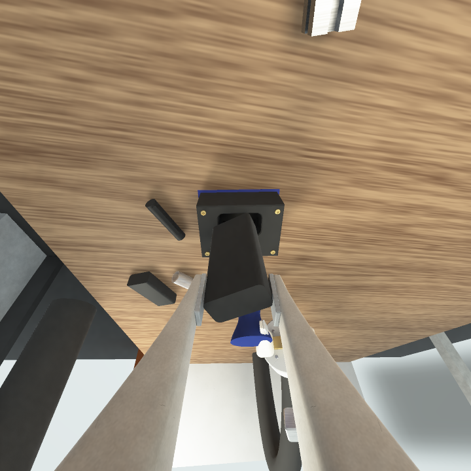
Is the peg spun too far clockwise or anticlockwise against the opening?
anticlockwise
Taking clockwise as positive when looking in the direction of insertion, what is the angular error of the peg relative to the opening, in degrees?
-25°
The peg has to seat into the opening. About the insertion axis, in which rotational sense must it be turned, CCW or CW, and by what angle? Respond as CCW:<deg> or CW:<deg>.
CW:25
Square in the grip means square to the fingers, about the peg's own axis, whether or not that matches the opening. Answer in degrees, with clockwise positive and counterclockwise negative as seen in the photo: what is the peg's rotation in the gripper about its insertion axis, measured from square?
-25°
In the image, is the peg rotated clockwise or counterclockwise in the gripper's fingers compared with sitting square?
counterclockwise
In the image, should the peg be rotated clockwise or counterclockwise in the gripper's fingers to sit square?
clockwise
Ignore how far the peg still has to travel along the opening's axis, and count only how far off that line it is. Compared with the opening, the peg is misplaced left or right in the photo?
Left
